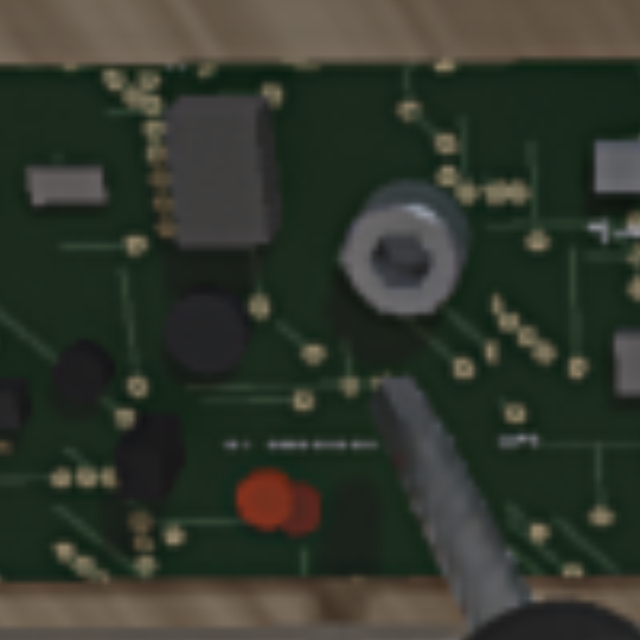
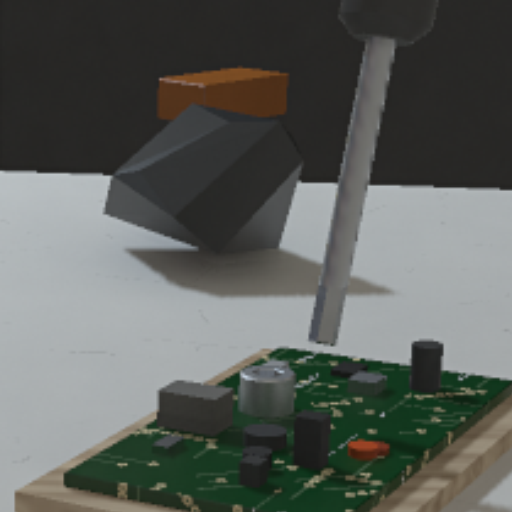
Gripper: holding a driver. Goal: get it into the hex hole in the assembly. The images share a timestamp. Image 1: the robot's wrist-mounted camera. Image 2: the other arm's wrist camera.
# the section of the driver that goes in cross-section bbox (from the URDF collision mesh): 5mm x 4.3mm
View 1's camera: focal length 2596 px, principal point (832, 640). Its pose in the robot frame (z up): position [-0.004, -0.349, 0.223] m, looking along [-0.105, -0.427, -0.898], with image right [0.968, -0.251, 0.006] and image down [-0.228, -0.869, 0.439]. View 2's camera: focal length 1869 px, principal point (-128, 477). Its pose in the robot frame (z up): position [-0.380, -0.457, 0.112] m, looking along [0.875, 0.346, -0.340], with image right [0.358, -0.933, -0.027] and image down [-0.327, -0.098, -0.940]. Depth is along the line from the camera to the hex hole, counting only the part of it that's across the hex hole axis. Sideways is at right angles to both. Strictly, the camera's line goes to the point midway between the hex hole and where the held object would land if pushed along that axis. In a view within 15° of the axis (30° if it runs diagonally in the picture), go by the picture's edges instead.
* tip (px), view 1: (396, 400)
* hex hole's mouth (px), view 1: (401, 261)
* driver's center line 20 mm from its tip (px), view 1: (442, 493)
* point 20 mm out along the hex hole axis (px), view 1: (363, 341)
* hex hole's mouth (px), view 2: (267, 372)
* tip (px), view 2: (321, 343)
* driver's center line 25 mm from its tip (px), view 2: (349, 202)
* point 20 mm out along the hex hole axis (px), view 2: (273, 263)
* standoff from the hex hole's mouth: 6.7 mm
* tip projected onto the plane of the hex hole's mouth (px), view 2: (319, 380)
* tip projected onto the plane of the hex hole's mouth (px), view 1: (408, 372)

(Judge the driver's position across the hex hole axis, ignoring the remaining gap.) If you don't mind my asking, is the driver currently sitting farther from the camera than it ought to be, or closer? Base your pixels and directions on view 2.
closer

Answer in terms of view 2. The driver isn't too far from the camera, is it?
No, it isn't.

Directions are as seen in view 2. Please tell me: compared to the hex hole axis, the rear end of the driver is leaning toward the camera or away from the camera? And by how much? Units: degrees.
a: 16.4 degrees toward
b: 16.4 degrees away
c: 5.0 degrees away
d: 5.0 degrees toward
b

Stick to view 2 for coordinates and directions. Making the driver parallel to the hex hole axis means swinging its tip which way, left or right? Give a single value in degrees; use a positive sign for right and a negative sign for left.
7.9

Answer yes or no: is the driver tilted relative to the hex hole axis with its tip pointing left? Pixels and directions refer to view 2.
yes

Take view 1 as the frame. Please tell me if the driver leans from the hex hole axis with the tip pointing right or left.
left

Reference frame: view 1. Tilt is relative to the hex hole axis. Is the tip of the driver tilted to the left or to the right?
The tip is tilted to the left.

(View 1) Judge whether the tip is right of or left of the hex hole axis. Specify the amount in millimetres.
4.2 mm right
